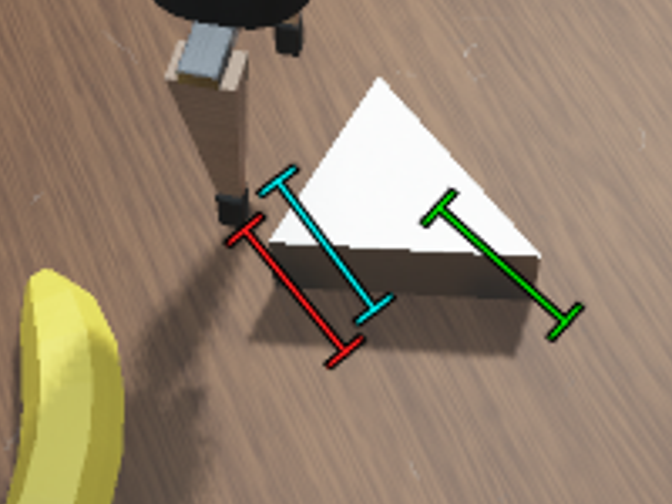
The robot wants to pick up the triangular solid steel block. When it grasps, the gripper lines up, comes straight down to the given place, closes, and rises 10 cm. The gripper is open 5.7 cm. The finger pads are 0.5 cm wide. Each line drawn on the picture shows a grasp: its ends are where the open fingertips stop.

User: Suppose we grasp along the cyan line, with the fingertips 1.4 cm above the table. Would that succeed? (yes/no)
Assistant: no
